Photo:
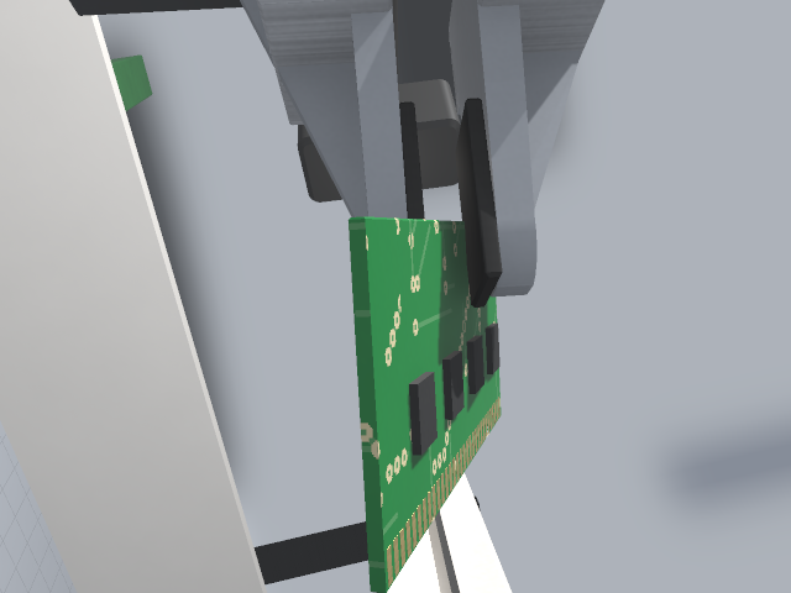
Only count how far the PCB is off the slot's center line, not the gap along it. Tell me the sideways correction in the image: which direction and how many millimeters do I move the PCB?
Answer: Left, 3.1 mm
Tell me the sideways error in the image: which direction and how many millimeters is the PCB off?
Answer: Right, 3.1 mm
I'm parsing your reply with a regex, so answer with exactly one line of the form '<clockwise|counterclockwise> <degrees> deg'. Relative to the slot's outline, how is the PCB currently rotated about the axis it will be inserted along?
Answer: clockwise 20 deg
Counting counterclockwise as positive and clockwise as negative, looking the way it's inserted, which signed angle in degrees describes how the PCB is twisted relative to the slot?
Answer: -20°
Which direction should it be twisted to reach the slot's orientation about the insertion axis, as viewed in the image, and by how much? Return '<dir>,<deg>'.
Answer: counterclockwise,20
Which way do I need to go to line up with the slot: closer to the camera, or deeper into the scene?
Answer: Closer to the camera.
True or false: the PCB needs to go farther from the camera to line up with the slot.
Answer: False
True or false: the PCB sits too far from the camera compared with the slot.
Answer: True
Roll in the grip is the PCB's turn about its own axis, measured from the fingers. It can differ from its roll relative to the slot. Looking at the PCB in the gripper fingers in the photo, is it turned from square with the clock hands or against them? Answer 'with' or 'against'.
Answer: with
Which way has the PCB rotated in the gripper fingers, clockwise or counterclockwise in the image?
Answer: Clockwise
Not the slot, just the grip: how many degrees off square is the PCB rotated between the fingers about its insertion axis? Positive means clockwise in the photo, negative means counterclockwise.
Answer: 20°
